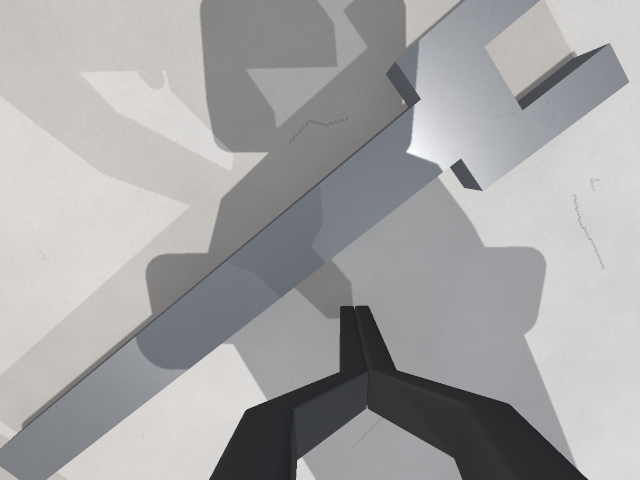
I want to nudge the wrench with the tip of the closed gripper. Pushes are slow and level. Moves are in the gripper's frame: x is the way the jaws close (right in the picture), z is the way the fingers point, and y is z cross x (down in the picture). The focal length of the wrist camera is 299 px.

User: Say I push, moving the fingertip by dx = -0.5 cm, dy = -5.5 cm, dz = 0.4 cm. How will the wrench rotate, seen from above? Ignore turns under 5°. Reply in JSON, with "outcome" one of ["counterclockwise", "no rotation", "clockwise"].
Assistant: {"outcome": "counterclockwise"}

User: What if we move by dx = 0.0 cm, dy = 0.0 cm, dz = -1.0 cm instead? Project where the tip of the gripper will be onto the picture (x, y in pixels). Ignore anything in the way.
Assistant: (358, 343)
